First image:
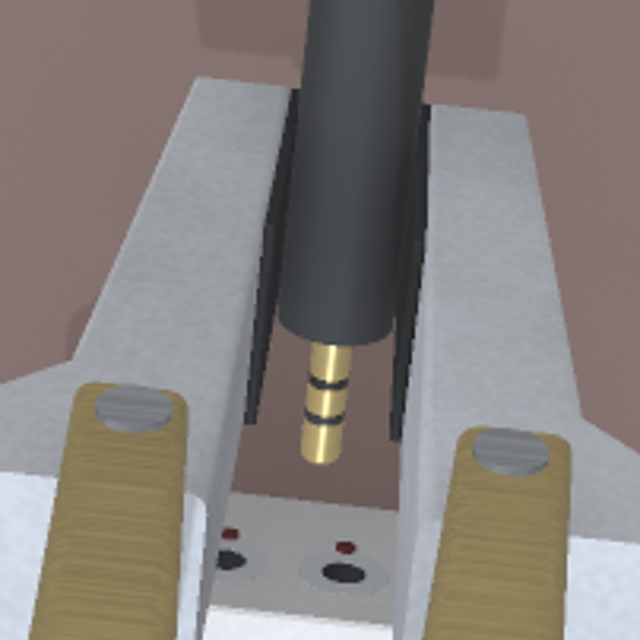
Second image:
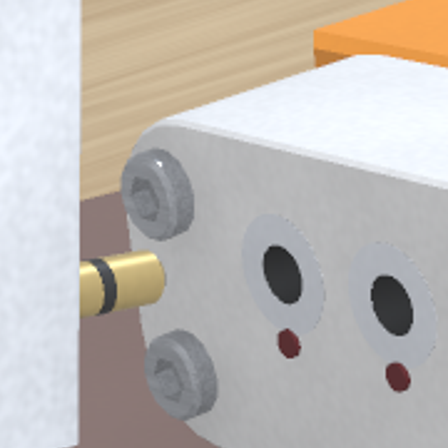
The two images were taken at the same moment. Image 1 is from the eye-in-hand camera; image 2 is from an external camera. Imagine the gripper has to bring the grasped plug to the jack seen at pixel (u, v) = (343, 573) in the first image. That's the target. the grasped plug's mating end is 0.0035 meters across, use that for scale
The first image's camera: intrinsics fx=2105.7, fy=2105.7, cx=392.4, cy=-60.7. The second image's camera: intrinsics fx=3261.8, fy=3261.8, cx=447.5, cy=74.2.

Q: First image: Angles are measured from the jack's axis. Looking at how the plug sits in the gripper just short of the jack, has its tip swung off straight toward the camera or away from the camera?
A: Its tip has swung 8° away from the camera.
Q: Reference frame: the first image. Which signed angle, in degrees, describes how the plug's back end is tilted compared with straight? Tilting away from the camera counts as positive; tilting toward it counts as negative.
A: -8°
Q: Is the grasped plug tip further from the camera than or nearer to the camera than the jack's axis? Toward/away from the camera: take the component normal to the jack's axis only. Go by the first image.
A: nearer
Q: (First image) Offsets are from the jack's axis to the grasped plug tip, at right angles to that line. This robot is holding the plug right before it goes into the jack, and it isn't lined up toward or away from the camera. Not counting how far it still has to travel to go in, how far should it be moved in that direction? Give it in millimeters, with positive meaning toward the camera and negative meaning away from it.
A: -4.6 mm
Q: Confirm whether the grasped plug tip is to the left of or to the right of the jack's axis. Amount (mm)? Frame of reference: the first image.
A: 3.4 mm left
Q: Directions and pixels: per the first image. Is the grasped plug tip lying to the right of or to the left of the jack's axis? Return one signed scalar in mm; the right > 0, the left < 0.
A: -3.4
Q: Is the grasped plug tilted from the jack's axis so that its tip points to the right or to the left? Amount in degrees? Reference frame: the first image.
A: 0°
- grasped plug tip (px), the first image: [319, 457]
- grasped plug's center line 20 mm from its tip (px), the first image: [342, 255]
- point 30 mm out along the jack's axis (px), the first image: [380, 263]
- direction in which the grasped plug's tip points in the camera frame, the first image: [-0.11, 0.95, 0.30]
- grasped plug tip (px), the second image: [154, 275]
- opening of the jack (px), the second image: [282, 274]
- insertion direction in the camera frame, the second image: [0.73, -0.25, 0.63]
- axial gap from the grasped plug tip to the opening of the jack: 12.9 mm
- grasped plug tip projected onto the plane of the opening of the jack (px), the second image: [308, 218]
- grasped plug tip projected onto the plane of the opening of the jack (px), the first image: [303, 592]
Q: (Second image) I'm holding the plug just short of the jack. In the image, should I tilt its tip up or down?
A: Up
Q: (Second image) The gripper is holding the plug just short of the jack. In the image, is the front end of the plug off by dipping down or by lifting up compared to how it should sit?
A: down
